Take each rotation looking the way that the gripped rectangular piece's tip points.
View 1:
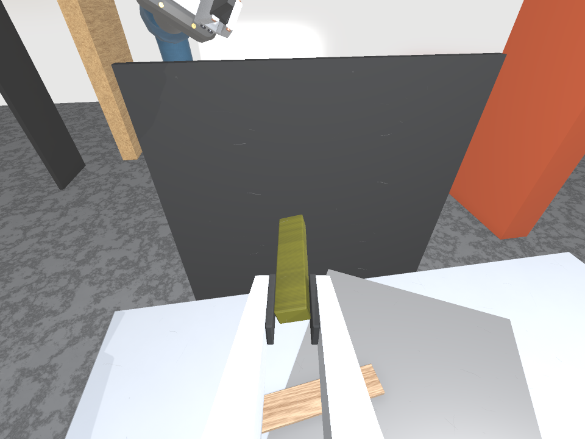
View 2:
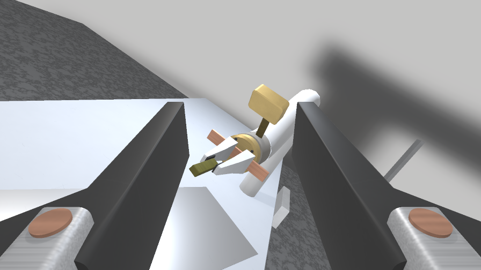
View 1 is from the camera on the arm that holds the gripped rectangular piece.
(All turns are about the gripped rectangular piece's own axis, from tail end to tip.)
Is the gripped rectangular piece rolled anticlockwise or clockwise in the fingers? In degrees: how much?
Anticlockwise, 15 degrees
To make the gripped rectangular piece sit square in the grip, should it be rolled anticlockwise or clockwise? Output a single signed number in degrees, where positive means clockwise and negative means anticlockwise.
15
